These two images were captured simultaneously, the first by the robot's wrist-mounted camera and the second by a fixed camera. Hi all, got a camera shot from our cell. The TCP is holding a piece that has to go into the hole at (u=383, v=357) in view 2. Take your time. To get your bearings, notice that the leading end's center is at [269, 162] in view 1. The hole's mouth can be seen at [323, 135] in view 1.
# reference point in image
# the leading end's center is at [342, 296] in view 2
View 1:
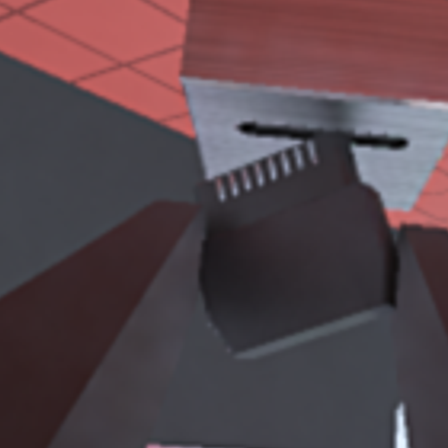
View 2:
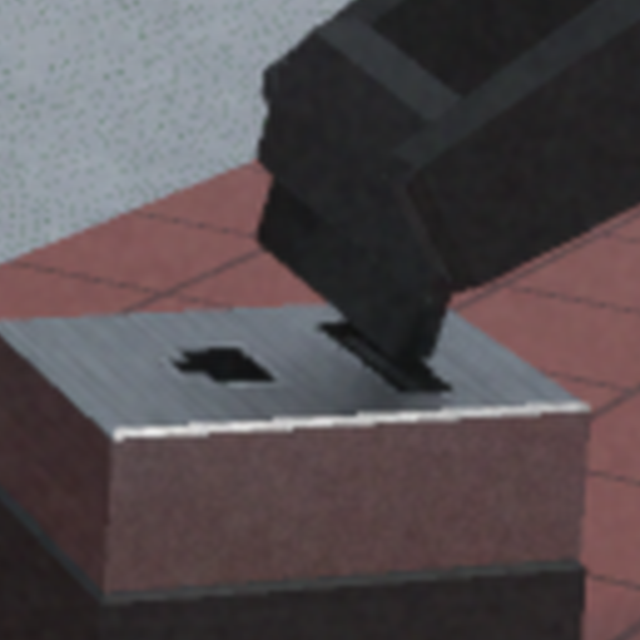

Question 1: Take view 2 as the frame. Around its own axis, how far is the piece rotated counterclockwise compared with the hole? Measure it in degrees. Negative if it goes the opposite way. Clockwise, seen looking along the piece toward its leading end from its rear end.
23
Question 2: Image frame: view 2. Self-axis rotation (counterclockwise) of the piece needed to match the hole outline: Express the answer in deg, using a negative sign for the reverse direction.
-23
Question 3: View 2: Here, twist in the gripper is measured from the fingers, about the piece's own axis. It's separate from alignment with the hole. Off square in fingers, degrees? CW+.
-24°
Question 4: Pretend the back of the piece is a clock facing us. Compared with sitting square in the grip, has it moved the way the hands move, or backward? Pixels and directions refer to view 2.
It has moved backward, 24°.
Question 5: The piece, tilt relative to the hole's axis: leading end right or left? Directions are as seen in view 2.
Left
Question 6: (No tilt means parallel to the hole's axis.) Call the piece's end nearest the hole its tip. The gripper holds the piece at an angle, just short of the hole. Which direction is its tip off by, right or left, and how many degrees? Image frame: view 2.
Left, 12 degrees
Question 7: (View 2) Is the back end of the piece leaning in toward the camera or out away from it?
toward
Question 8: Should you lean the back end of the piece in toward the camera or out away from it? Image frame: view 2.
away
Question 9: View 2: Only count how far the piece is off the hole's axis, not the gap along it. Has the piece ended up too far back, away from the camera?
Yes
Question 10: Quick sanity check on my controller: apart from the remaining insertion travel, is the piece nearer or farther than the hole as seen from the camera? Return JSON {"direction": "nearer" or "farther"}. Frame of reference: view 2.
{"direction": "farther"}
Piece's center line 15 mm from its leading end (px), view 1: [293, 252]
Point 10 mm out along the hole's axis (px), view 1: [317, 198]
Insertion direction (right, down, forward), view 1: [0.09, -0.97, 0.22]
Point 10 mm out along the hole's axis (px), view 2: [389, 265]
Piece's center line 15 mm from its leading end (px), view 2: [377, 180]
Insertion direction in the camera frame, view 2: [-0.06, 0.99, 0.10]
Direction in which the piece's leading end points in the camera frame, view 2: [-0.24, 0.89, 0.38]
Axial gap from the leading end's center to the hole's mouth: 4 mm
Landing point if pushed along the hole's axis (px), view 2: [339, 336]
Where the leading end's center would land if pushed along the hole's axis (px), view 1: [272, 134]
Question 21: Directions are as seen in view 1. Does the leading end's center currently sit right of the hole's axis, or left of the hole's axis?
Left
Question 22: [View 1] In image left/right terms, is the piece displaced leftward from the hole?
Yes
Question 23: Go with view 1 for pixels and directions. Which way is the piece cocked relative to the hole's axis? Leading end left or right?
Left
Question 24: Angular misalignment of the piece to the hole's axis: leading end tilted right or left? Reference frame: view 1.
Left
